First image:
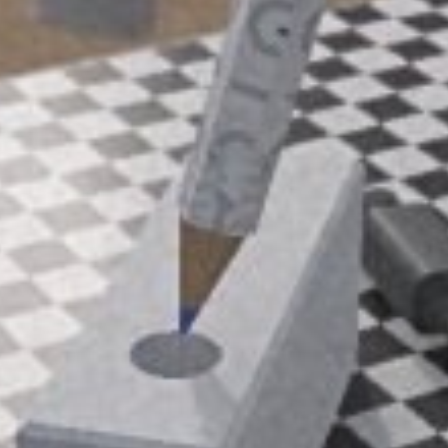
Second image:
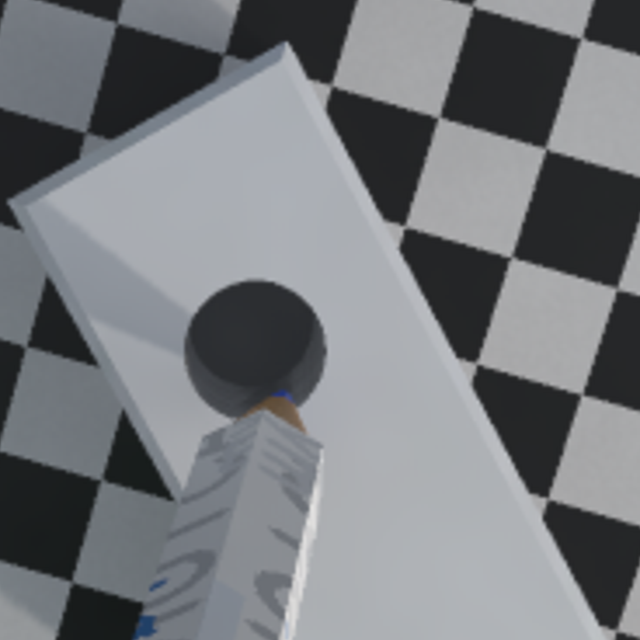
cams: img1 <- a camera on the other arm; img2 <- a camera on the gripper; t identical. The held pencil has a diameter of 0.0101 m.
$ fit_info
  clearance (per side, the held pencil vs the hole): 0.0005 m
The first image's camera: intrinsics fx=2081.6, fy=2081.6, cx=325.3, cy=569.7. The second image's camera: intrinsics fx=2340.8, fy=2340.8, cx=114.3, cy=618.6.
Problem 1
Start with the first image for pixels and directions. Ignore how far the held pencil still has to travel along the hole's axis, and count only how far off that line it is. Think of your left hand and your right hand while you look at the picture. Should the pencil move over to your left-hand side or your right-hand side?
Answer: It should move over to the left-hand side.
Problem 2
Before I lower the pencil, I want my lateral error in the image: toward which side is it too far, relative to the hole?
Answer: The right.
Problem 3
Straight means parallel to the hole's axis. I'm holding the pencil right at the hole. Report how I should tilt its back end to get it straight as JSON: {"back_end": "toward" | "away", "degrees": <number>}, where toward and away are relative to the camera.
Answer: {"back_end": "toward", "degrees": 6}
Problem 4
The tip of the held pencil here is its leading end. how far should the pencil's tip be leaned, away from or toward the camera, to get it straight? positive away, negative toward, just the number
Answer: +6°
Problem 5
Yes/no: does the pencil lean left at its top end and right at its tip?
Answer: no
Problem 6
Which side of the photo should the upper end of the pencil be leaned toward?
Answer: The left.
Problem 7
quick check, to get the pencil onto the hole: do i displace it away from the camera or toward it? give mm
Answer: toward the camera, 4.0 mm
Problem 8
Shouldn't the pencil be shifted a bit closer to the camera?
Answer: Yes
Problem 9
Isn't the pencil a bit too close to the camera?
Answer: No
